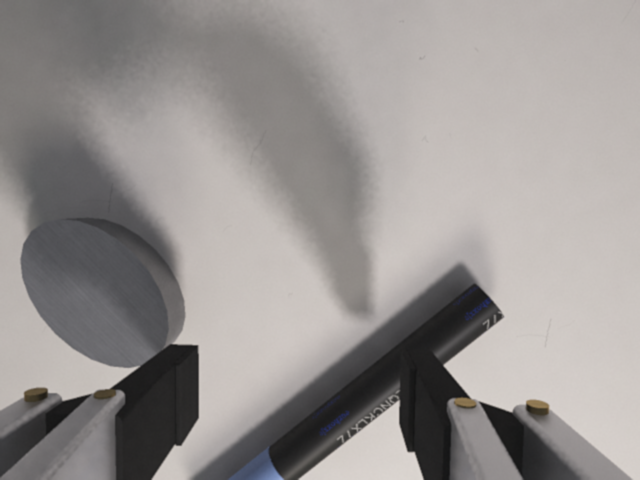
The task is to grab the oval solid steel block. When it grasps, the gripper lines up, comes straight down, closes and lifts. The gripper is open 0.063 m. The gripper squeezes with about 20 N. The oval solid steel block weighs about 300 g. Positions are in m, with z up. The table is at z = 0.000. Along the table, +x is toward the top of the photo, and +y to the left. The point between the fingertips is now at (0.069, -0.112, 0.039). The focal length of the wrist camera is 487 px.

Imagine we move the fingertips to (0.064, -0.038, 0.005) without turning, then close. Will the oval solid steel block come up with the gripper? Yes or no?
No
